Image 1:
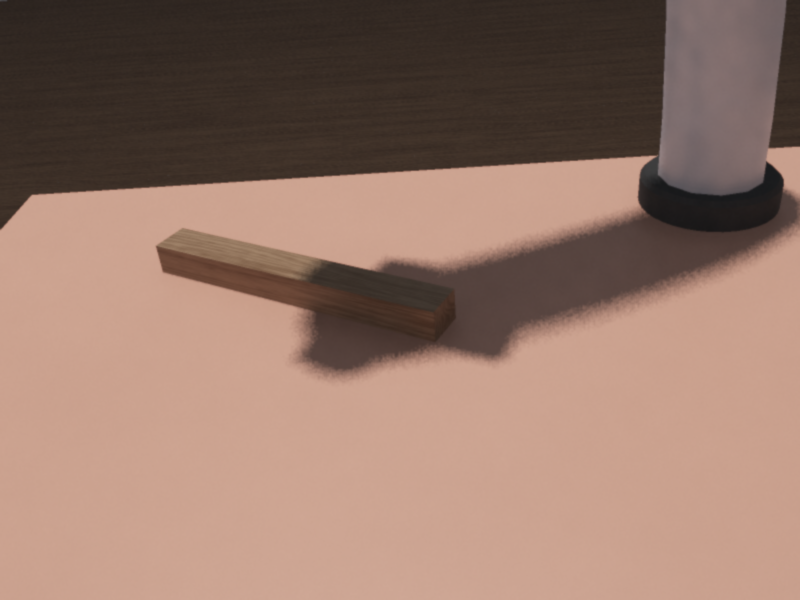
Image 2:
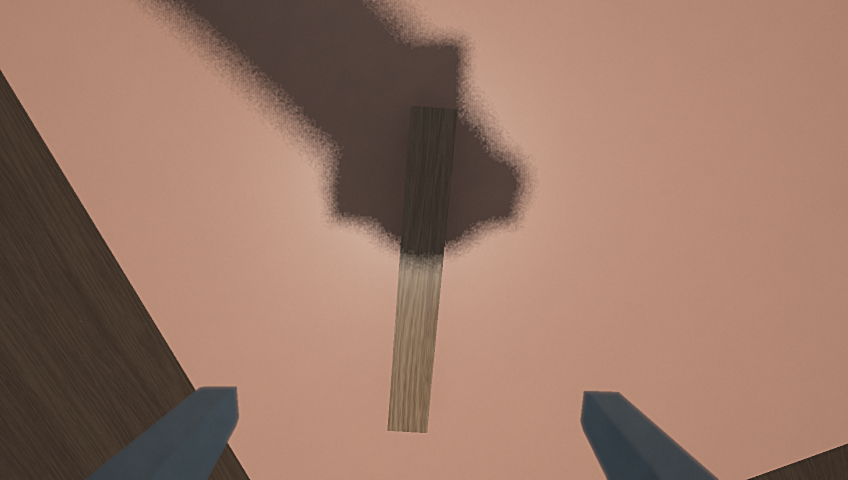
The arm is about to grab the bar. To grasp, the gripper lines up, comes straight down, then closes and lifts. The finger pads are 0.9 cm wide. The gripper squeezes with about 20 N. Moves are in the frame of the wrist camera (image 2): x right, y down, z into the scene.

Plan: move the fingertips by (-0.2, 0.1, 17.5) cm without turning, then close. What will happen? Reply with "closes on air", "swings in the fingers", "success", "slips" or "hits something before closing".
success
